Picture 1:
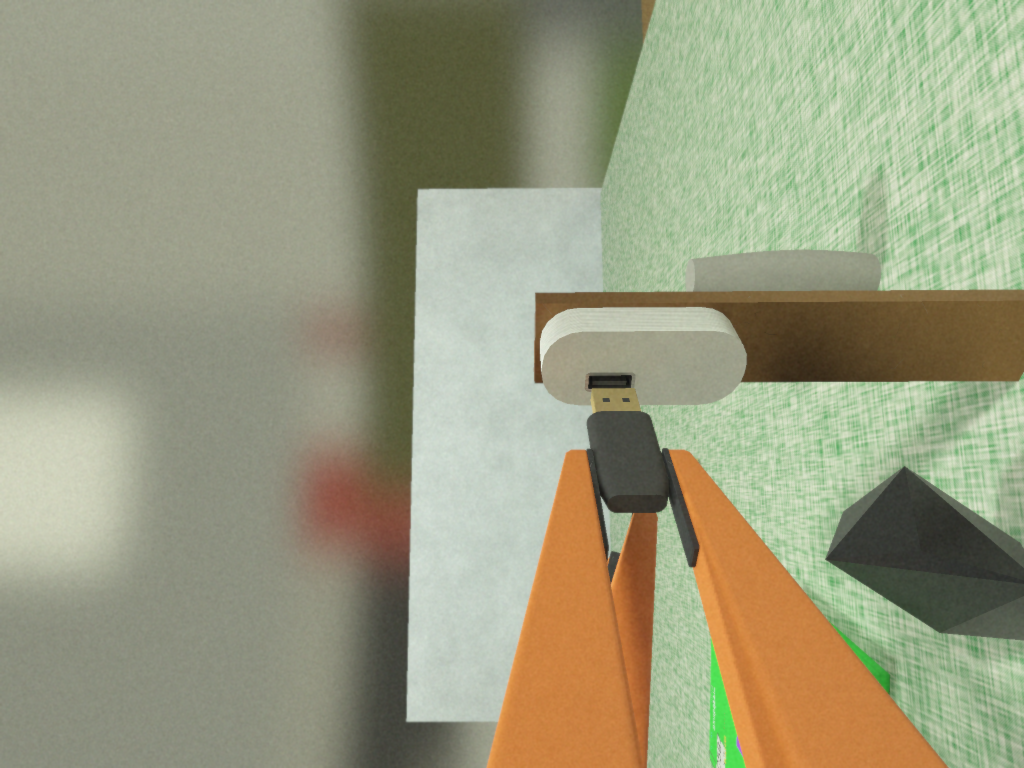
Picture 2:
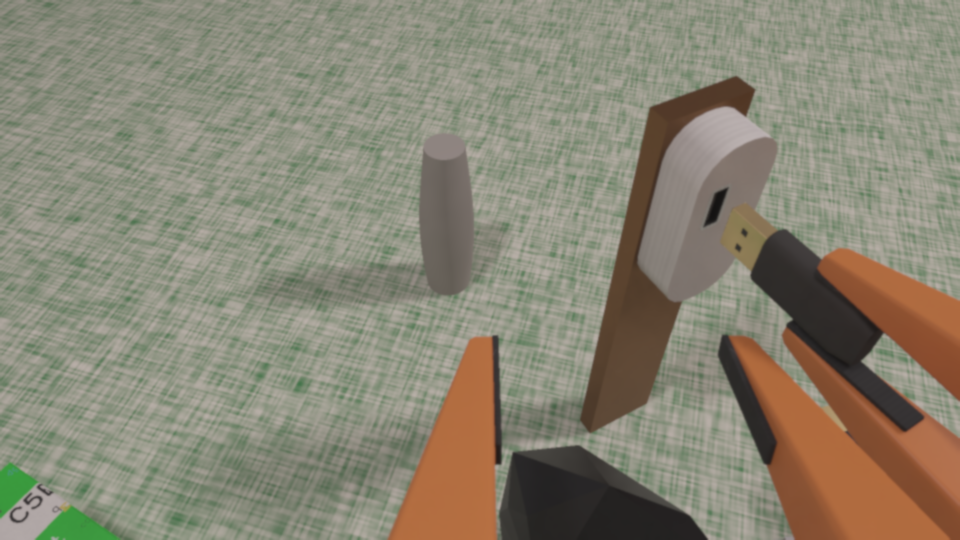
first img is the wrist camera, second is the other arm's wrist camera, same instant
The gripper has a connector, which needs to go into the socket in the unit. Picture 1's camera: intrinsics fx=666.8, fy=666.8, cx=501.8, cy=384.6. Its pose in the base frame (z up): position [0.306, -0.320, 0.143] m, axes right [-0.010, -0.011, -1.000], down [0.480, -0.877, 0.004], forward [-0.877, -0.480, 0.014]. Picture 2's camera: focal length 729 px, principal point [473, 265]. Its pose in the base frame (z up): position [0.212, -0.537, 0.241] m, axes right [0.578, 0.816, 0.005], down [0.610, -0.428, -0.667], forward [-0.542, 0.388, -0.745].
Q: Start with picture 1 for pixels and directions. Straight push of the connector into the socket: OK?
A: Yes. It's lined up and straight, so guide it straight in.
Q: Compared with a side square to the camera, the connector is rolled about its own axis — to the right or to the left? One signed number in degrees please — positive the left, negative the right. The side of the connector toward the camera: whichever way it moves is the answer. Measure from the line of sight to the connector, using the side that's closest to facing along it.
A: -15
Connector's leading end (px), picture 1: [612, 394]
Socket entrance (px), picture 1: [609, 382]
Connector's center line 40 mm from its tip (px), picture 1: [635, 496]
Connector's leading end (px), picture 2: [732, 222]
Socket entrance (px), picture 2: [715, 207]
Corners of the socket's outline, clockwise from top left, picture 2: [714, 192], [729, 186], [716, 221], [702, 228]
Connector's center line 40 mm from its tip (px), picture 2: [860, 338]
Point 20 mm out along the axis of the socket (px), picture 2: [773, 259]
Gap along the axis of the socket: 6.0 mm
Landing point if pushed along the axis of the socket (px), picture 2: [715, 207]
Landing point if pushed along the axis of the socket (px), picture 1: [609, 382]
